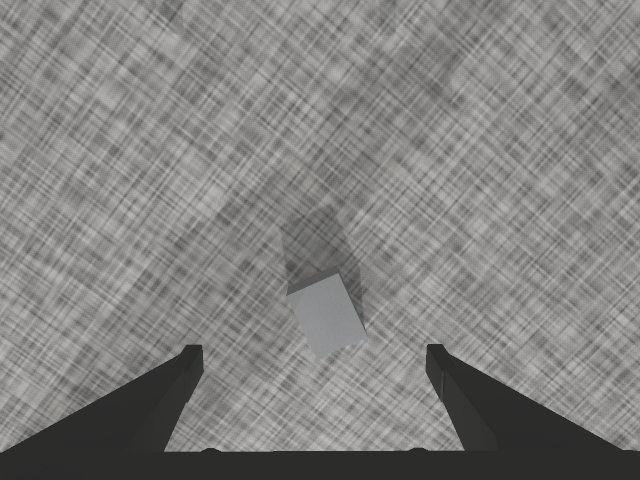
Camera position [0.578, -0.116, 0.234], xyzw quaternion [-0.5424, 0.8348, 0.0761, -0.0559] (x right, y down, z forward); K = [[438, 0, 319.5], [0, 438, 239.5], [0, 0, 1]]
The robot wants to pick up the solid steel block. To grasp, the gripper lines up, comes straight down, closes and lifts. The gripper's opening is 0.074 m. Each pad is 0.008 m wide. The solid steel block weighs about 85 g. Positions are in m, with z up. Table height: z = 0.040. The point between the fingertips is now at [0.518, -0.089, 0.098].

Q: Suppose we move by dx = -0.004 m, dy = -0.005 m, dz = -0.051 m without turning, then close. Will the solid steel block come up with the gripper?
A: Yes.
